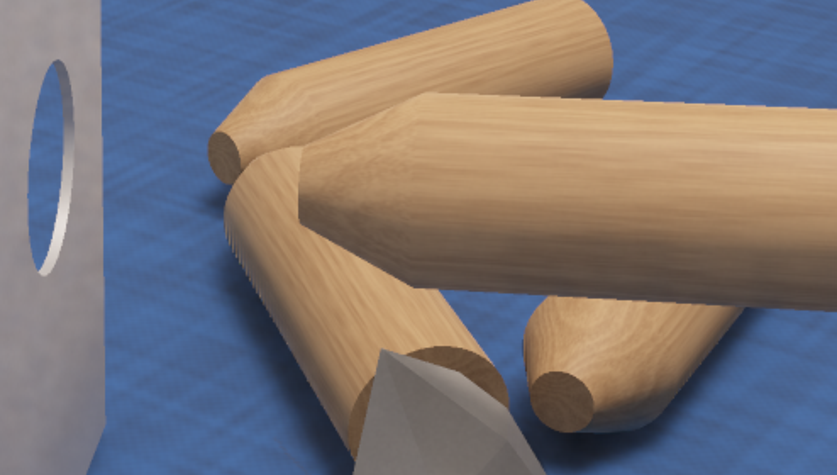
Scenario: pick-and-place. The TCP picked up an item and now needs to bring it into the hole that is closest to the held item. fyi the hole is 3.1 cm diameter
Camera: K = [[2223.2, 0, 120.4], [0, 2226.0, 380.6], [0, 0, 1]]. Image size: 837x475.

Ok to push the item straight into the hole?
Yes. It's lined up and straight, so guide it straight in.
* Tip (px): (302, 185)
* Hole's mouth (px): (51, 168)
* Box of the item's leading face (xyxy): [297, 145, 307, 224]
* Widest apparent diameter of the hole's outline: 216 px
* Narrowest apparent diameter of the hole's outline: 45 px
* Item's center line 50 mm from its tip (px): (666, 202)
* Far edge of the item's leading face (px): (306, 185)
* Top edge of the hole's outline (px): (59, 59)
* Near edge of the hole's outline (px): (28, 166)
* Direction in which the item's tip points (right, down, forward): [-0.98, -0.07, 0.18]
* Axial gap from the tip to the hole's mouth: 36.1 mm
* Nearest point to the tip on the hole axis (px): (302, 186)
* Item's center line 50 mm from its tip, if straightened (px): (665, 210)
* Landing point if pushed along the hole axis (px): (52, 167)
